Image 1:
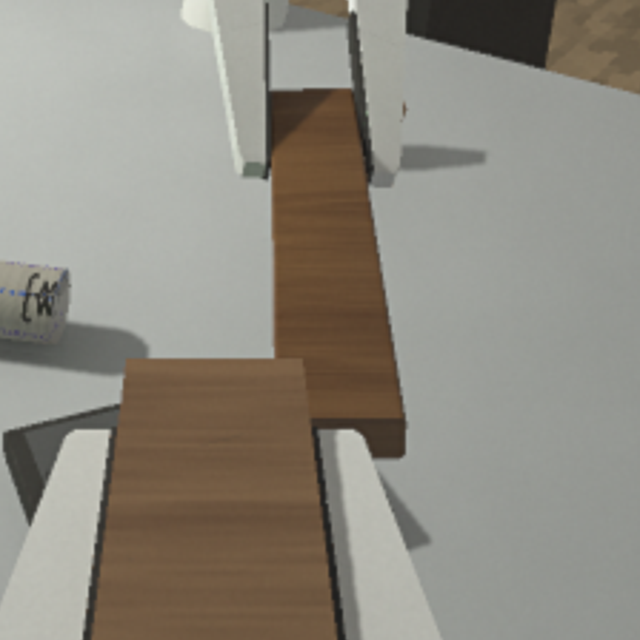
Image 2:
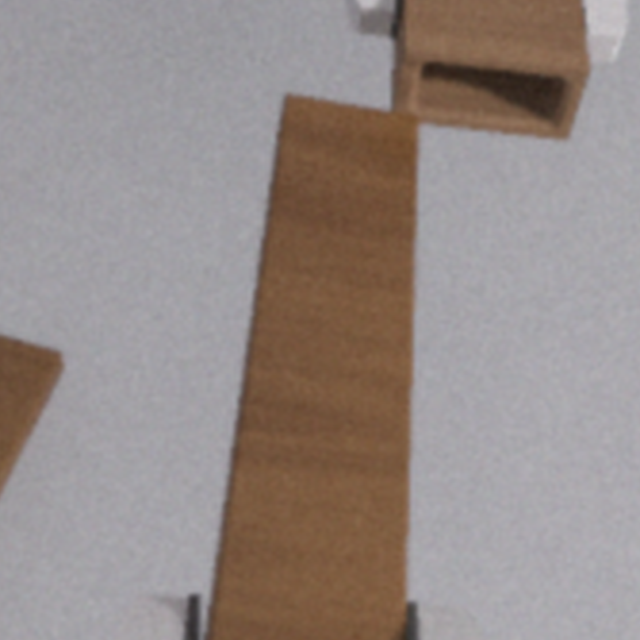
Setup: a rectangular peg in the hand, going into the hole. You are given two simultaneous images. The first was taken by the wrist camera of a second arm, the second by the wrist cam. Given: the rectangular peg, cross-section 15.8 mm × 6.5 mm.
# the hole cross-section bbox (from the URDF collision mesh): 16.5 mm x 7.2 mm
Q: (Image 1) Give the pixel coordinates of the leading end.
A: [340, 438]
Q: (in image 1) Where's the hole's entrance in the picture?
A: [214, 398]
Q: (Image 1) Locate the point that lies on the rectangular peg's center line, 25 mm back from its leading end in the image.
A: [329, 306]
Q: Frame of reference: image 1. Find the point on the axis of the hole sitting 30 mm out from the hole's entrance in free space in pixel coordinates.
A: [214, 263]
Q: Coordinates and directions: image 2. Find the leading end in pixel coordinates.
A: [347, 125]
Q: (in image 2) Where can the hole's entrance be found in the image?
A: [489, 96]
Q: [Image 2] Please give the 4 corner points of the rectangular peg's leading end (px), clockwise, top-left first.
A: [284, 92], [421, 115], [409, 158], [276, 134]
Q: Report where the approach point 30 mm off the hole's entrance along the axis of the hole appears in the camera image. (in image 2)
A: [503, 312]
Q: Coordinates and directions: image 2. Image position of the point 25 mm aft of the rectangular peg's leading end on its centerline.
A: [334, 286]
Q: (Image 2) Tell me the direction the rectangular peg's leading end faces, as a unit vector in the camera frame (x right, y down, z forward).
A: [0.07, -0.58, 0.81]
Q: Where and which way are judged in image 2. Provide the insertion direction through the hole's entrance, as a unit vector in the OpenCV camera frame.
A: [0.04, -0.65, 0.76]
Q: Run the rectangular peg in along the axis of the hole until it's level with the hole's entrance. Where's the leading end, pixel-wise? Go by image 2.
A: [348, 120]
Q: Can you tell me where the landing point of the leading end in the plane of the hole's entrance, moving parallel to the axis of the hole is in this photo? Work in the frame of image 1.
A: [340, 442]
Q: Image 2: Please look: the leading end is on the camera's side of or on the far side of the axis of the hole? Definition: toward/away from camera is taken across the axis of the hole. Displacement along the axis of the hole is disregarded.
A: Far side
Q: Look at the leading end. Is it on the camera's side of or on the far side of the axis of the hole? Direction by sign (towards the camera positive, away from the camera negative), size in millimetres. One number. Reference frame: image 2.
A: -4
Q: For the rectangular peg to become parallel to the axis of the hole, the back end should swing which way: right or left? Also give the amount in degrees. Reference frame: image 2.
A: 1 degree right
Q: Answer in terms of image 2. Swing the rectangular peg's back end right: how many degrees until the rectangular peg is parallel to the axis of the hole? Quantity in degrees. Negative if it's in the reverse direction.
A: 1
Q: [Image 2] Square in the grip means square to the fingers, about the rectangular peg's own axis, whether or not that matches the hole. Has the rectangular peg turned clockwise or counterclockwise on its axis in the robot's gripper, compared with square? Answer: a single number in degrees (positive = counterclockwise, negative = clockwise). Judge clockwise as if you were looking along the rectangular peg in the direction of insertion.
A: -8
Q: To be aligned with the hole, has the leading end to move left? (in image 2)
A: No
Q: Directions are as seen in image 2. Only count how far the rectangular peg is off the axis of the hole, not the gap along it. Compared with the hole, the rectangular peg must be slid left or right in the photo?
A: Right
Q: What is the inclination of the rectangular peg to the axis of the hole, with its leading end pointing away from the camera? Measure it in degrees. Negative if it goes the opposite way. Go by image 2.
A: 5
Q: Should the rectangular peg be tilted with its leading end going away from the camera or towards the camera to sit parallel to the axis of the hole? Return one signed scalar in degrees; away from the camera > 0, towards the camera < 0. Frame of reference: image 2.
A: -5
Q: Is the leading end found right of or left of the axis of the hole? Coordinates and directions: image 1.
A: Right
